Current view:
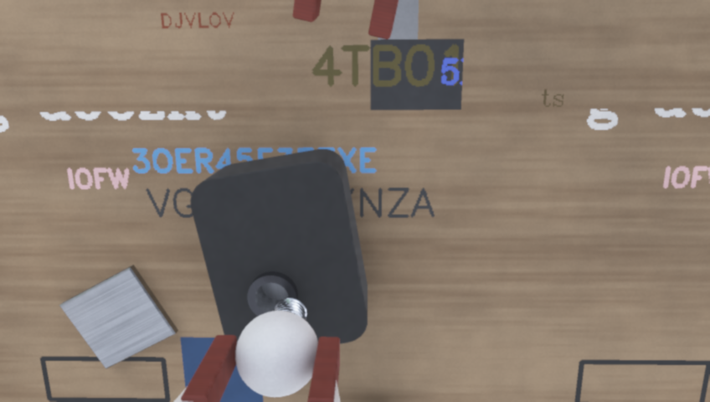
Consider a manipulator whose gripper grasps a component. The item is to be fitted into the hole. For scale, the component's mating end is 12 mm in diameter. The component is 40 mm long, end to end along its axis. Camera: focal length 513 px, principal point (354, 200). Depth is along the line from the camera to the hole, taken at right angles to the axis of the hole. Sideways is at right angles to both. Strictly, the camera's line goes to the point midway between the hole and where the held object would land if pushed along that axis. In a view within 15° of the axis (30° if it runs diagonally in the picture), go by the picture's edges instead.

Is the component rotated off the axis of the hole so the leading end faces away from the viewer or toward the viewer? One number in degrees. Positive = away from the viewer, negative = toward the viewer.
0.0

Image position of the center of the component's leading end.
(290, 312)

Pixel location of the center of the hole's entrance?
(271, 298)

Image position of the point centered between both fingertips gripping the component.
(278, 349)

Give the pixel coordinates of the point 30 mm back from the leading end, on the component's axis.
(276, 358)

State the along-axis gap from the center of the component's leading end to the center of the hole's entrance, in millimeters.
7.4 mm

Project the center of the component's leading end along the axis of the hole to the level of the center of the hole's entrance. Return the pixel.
(293, 303)

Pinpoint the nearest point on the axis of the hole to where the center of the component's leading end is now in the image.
(268, 307)
